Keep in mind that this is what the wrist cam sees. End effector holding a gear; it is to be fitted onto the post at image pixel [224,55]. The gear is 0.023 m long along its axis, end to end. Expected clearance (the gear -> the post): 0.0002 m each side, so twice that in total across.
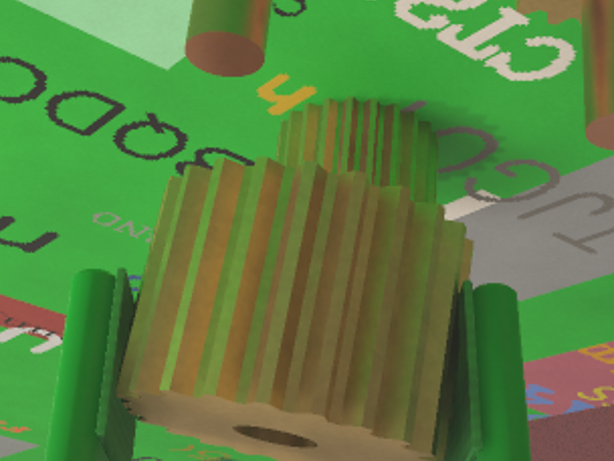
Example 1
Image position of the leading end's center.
x=316, y=224

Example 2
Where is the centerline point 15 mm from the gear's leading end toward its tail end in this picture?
x=290, y=358

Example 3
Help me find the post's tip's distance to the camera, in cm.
10.9 cm

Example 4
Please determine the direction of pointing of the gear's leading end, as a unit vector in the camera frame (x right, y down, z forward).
[0.20, -0.90, 0.39]

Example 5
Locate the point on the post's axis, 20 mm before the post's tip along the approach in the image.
x=196, y=232

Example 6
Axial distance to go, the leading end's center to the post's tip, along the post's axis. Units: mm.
11 mm

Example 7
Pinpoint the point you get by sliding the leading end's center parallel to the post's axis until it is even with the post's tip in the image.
x=325, y=137

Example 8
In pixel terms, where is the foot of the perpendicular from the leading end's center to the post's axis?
x=209, y=149

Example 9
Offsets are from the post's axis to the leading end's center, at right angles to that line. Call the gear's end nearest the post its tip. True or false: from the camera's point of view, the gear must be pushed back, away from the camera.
False

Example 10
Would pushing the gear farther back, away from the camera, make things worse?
Yes

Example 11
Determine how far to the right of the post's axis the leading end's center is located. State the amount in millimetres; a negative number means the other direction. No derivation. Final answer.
12

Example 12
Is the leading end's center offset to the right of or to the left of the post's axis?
Right

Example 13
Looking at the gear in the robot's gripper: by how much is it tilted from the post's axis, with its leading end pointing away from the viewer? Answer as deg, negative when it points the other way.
-5

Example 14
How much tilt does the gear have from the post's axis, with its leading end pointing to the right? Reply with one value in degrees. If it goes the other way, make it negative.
5
